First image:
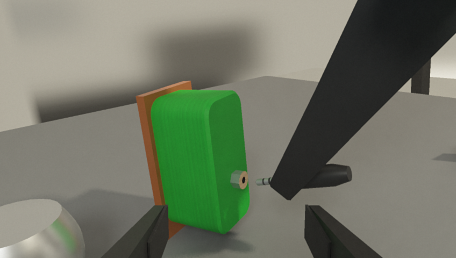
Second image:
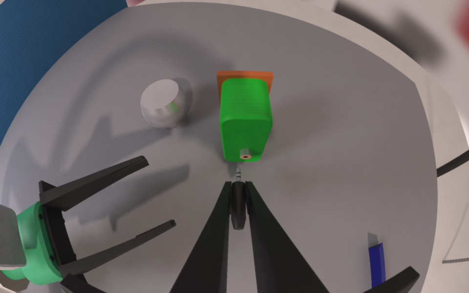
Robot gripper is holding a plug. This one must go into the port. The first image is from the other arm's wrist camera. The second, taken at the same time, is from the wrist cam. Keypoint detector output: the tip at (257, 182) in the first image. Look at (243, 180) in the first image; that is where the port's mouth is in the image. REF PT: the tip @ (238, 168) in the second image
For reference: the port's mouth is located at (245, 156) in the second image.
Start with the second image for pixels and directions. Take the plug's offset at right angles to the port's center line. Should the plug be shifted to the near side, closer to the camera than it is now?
No
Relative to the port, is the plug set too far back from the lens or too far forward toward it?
Too far forward toward the lens, 3.5 mm.
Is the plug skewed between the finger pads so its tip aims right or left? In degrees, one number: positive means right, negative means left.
1
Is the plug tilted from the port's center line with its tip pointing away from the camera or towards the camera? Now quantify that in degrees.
away, 14 degrees
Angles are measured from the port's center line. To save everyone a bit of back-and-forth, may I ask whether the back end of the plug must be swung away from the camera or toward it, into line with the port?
Away
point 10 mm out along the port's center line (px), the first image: (260, 182)
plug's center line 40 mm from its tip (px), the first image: (332, 175)
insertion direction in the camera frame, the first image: [-0.85, -0.07, 0.52]
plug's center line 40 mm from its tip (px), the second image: (238, 217)
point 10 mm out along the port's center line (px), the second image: (245, 168)
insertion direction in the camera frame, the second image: [0.00, -0.90, 0.44]
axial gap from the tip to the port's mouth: 11.4 mm
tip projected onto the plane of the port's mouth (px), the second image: (238, 155)
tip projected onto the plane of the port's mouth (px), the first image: (237, 179)
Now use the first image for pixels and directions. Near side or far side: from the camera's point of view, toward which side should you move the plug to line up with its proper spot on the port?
Far side
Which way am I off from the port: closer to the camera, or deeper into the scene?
Closer to the camera.
